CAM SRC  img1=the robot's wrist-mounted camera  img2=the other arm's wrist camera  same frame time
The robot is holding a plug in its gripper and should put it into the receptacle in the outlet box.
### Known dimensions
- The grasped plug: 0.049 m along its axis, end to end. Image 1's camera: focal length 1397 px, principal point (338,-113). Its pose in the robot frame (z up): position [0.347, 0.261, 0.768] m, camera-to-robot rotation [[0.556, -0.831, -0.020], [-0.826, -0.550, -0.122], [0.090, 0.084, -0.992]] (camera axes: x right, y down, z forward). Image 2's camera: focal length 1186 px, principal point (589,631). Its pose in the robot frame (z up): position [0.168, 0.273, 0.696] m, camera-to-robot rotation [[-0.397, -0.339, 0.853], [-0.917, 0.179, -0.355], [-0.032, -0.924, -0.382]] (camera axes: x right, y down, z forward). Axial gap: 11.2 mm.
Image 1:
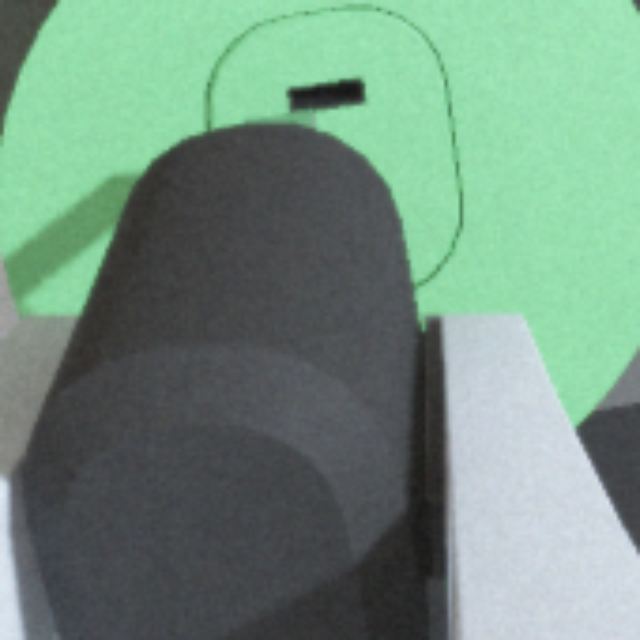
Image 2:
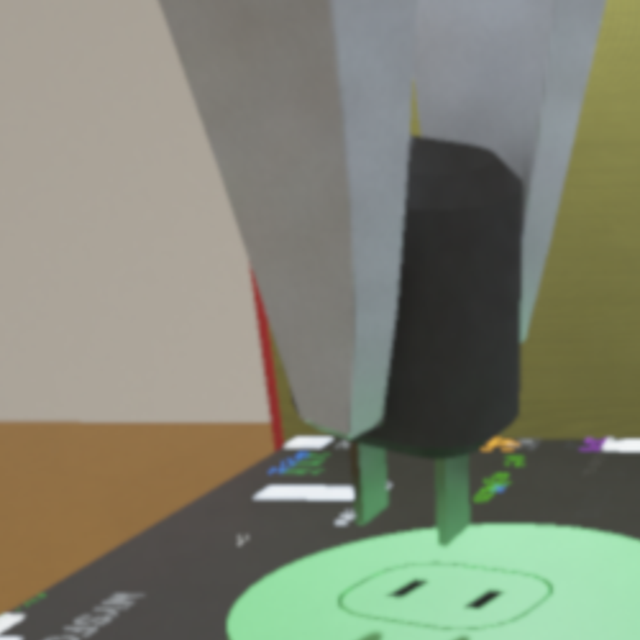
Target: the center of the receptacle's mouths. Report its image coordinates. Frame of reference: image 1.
(335,160)
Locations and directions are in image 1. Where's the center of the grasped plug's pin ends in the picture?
(293,186)
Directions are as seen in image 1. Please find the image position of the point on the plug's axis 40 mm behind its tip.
(239,499)
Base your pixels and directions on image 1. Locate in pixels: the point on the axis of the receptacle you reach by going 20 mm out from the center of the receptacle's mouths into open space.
(356,228)
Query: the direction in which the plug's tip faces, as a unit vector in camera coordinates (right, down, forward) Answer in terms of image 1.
[0.05, -0.26, 0.96]
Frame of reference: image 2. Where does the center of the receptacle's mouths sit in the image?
(445,593)
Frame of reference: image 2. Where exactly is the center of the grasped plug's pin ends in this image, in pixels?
(412,526)
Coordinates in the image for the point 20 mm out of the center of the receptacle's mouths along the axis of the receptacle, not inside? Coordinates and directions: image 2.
(434,456)
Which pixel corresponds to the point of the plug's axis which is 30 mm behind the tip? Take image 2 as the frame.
(402,312)
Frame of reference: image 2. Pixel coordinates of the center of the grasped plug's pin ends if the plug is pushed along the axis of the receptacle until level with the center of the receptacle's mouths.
(419,602)
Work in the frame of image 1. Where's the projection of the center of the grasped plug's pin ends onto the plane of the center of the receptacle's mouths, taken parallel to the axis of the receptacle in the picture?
(287,151)
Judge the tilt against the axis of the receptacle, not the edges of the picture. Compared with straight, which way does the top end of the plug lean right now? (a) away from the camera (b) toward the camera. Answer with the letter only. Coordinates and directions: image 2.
b
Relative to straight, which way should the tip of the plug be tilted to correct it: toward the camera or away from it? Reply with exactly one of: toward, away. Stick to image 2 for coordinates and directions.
toward
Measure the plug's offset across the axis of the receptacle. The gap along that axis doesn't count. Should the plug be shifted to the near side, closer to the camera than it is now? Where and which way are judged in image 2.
No
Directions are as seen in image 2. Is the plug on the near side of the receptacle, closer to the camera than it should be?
Yes
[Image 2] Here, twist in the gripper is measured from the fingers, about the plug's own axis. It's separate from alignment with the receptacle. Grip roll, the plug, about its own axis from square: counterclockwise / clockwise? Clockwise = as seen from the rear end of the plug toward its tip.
counterclockwise
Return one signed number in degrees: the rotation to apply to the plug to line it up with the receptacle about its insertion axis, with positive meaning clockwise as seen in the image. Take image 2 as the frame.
3
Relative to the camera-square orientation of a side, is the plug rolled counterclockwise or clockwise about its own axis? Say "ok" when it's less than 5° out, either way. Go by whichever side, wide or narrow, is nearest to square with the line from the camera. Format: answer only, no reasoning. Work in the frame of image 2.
clockwise
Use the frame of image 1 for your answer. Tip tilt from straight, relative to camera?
8° toward the camera.
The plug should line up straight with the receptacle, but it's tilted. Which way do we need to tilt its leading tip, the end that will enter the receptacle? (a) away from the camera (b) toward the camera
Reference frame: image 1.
a
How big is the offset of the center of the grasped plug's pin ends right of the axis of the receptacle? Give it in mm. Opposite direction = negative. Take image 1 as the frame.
-4
